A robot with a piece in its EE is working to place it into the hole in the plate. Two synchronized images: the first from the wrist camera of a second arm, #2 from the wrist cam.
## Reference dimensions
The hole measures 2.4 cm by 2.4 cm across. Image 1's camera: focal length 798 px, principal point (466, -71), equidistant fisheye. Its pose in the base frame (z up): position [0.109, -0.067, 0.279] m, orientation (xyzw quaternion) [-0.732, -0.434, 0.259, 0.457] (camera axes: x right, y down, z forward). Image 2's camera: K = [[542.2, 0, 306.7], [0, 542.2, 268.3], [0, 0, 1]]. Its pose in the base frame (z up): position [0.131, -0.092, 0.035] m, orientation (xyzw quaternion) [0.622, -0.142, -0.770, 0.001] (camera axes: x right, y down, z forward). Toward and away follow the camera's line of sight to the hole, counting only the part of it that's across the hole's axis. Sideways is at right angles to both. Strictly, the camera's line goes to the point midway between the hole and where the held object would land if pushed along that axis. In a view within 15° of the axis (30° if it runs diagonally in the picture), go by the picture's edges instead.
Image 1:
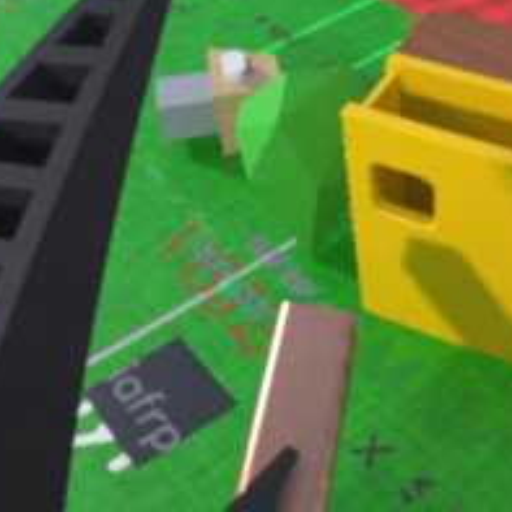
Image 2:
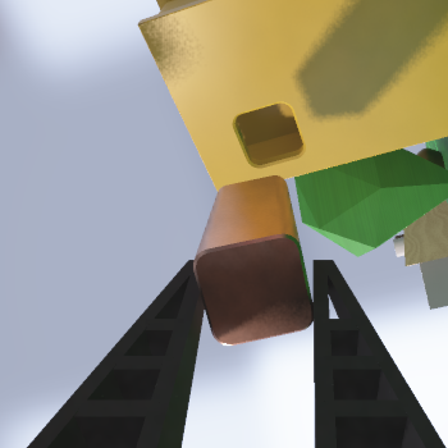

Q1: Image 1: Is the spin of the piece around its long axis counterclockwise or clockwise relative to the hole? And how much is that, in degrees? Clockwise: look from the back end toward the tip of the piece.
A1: 7° clockwise
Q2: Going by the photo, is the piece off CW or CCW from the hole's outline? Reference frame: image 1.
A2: It's off 7° CW.
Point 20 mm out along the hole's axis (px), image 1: (374, 235)
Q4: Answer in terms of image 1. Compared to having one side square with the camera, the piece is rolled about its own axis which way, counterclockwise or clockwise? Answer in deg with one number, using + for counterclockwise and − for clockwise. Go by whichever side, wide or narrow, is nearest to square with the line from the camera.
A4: 8
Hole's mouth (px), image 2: (269, 136)
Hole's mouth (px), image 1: (401, 196)
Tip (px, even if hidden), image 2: (257, 214)
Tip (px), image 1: (320, 321)
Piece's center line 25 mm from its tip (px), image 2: (256, 236)
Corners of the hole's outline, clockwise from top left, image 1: (368, 161), (433, 182), (434, 230), (372, 209)
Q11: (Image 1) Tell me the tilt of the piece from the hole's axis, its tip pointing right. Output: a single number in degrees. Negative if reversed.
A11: -20
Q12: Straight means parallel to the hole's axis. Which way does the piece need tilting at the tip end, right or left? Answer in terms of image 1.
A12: Right
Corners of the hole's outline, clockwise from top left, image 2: (231, 117), (288, 101), (306, 154), (252, 168)
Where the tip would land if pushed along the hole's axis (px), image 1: (407, 197)
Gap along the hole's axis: 58.4 mm
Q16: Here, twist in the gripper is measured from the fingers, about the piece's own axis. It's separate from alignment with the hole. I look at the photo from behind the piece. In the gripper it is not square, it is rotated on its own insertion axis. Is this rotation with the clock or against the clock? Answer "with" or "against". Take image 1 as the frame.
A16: against
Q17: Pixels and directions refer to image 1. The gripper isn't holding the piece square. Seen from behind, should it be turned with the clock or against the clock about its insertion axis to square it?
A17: It should be turned with the clock.
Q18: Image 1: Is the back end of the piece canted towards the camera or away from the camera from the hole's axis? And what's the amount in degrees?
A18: 2° away
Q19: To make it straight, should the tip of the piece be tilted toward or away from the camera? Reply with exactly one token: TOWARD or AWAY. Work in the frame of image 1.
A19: AWAY
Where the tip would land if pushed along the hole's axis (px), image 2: (267, 132)
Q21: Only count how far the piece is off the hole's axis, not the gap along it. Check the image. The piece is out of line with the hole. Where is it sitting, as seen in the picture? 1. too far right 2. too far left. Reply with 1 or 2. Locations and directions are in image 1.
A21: 1
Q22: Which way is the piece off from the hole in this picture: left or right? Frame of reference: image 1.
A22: right
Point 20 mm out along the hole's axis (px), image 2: (267, 160)
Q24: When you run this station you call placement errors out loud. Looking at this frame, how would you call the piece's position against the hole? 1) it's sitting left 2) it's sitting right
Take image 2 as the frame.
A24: 1
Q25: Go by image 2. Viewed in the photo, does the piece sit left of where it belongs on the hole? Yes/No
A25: Yes
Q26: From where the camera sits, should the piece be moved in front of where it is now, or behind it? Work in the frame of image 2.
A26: behind
